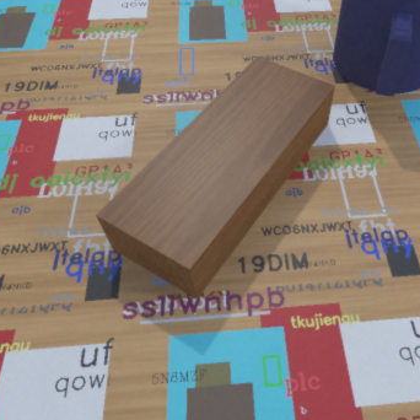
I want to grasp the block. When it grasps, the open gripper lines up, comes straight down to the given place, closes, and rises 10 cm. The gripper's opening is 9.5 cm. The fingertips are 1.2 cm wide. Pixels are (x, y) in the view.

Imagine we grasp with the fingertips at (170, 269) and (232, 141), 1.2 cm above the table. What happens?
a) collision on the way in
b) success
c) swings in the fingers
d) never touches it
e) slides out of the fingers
a
